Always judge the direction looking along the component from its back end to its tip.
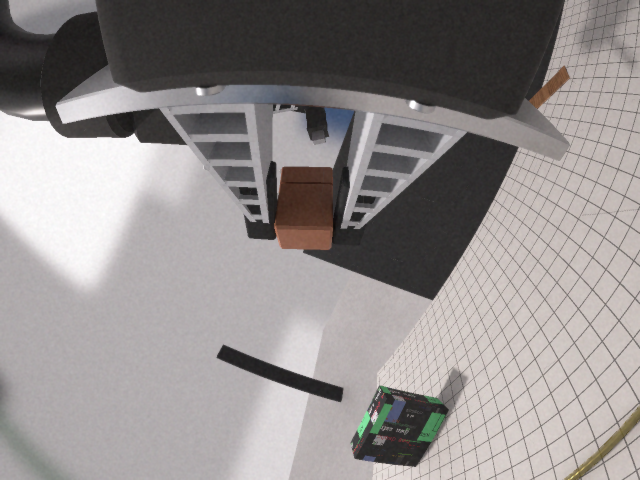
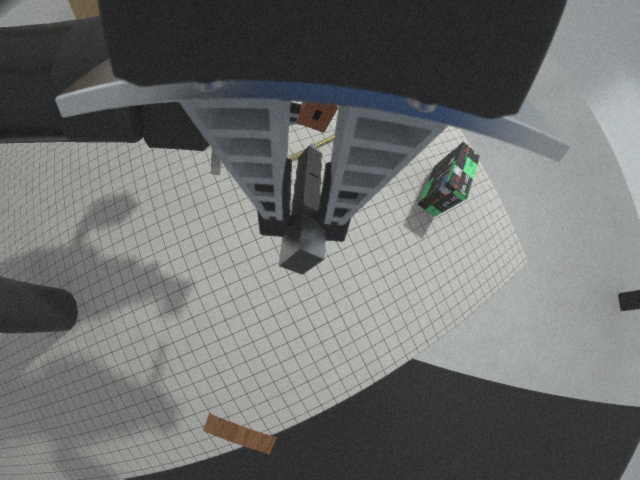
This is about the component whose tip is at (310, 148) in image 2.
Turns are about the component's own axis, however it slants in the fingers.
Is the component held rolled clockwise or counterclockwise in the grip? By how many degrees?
Clockwise, 30 degrees
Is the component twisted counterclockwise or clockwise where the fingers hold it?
Clockwise
